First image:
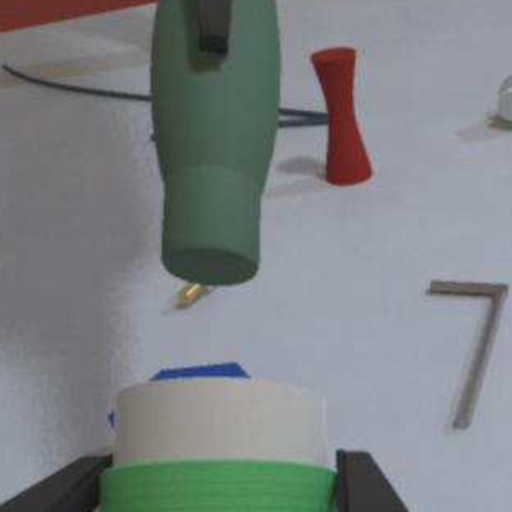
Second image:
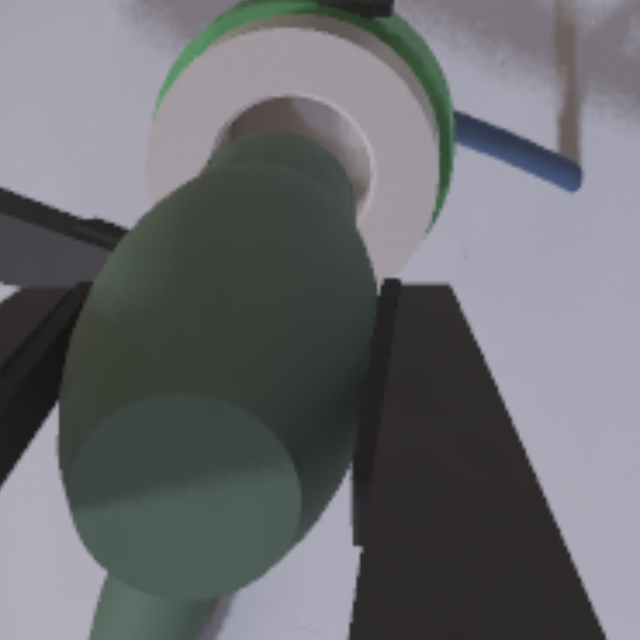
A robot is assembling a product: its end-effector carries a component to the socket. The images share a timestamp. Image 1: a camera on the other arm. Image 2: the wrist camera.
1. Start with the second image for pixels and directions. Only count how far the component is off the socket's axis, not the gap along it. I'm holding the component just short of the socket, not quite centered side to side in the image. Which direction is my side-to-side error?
Rightward.
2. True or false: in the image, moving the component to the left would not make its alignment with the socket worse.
True
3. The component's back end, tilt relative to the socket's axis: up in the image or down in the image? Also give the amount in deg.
Down, 1 degree
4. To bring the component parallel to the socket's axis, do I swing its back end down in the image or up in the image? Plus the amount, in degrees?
Up, 1 degree
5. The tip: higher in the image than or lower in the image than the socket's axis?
Higher
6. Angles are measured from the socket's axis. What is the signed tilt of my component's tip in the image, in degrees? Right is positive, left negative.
-2°
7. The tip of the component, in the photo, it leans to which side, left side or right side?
left
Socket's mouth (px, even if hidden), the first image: [223, 402]
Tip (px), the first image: [210, 268]
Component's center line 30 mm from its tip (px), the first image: [216, 87]
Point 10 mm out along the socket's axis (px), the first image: [223, 334]
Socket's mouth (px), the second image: [293, 174]
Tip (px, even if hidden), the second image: [275, 207]
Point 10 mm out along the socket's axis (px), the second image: [282, 199]
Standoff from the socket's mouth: 20.3 mm
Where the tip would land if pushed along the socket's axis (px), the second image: [298, 155]
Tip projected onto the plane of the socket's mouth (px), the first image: [209, 402]
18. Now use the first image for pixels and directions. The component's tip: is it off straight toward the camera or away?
Toward, by 2°.
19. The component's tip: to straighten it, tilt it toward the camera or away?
Away, by 2°.
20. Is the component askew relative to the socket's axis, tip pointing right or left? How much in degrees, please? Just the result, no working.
Left, 1 degree
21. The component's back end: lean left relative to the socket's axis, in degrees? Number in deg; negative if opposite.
-1
